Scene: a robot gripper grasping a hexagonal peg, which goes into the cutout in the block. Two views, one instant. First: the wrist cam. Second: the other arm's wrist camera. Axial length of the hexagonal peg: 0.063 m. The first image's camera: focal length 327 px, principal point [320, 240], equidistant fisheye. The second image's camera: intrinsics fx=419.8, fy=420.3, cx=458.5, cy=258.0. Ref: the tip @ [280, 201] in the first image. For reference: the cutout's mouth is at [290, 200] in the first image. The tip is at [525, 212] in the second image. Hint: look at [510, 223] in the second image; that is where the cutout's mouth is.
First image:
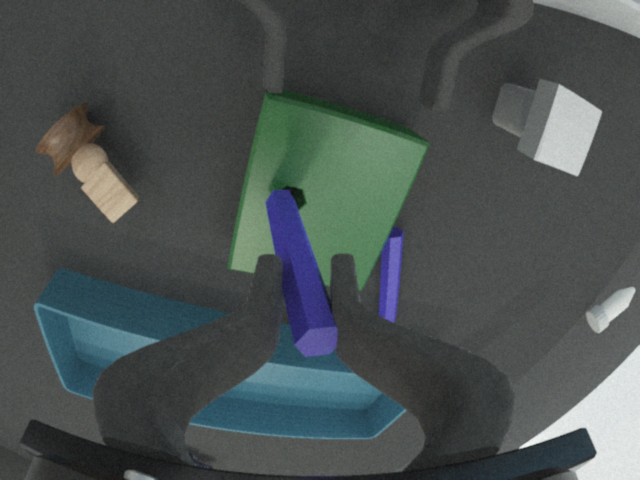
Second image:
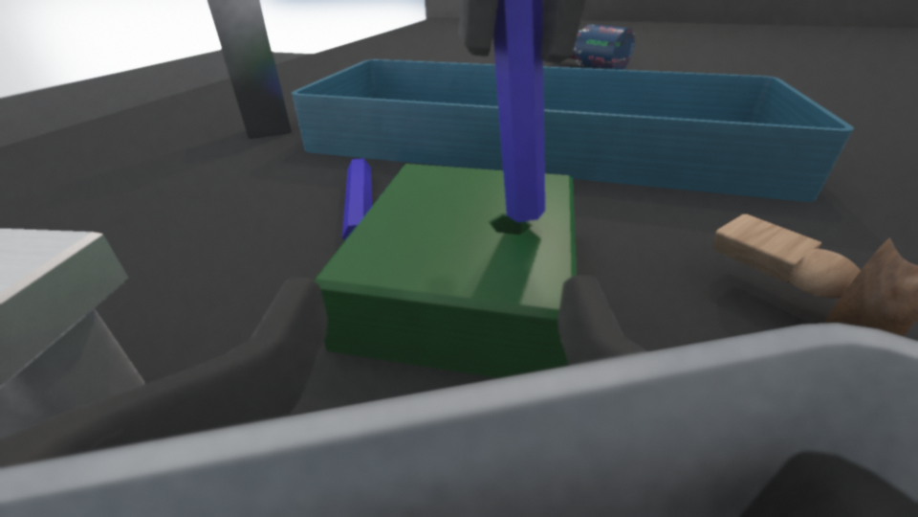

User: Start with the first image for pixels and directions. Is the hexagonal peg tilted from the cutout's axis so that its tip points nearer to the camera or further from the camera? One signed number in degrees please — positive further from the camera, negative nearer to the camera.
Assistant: -1.5
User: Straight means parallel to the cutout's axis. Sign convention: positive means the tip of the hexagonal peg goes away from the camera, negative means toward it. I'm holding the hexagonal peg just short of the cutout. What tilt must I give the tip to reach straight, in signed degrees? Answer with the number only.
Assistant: 1.5
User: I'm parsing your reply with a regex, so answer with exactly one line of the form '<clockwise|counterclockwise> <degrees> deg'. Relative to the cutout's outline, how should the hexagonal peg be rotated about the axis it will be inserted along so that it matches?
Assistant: clockwise 10.7 deg
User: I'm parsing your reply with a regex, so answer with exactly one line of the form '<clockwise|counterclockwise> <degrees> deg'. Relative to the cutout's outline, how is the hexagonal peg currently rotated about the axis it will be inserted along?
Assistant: counterclockwise 10.7 deg
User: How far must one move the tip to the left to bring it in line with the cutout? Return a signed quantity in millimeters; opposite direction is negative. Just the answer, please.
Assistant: -3.9
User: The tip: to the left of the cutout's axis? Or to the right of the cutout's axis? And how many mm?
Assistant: Left, 3.9 mm
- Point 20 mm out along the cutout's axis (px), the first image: [293, 227]
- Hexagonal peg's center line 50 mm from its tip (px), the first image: [307, 300]
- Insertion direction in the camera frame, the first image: [-0.11, -0.55, 0.83]
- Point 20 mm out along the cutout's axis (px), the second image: [514, 157]
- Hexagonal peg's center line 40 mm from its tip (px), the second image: [518, 57]
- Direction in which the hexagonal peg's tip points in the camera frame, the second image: [0.13, 0.82, 0.56]
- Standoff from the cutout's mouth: 4.3 mm
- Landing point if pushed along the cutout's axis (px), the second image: [524, 226]
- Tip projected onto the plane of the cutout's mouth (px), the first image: [280, 196]
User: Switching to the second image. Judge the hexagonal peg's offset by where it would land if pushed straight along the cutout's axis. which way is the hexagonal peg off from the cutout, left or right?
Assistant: right
